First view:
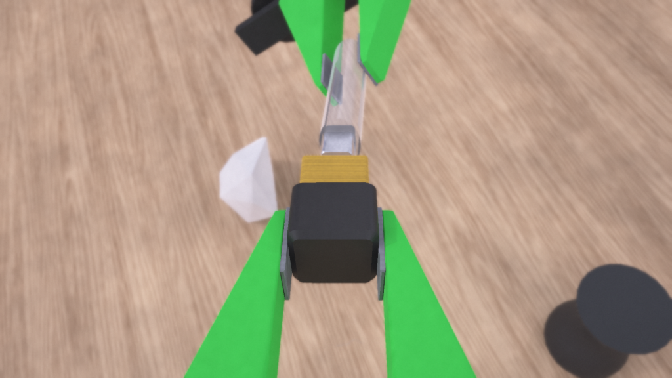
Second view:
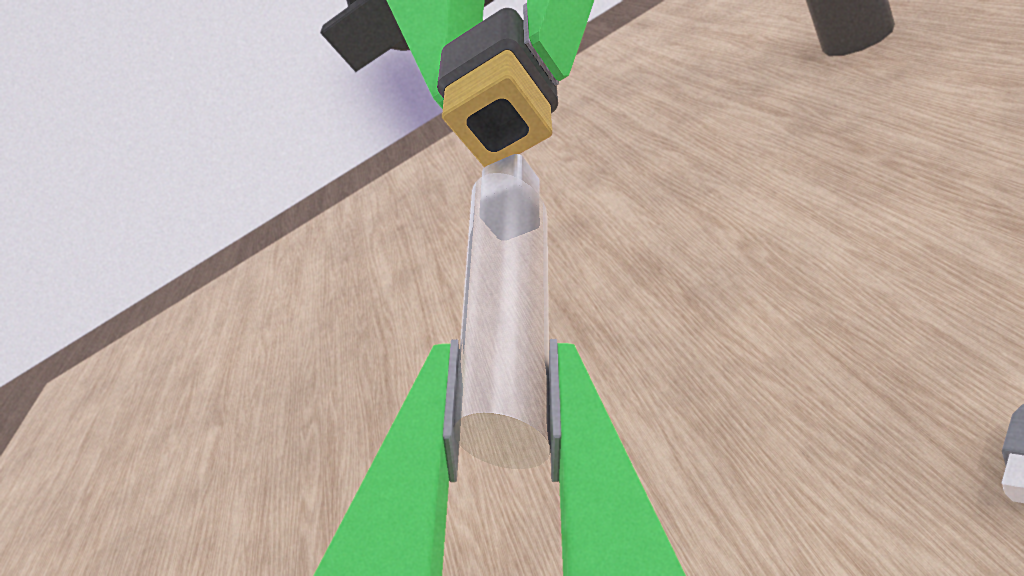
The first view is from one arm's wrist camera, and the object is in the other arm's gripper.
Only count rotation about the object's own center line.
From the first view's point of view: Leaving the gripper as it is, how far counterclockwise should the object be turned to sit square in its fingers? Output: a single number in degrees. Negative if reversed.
29
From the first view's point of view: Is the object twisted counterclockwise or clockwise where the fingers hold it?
clockwise
